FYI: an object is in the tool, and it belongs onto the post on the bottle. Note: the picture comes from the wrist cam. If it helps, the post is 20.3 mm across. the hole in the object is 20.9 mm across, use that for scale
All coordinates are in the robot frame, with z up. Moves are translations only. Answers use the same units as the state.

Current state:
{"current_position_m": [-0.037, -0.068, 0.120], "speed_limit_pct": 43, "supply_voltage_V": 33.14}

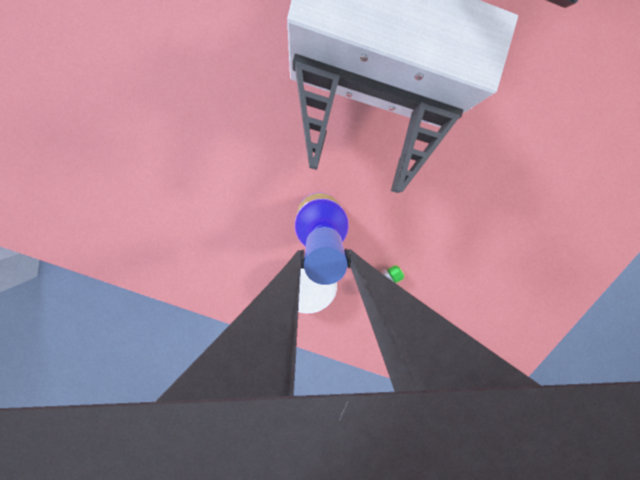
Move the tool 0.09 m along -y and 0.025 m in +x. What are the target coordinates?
[-0.012, -0.158, 0.120]
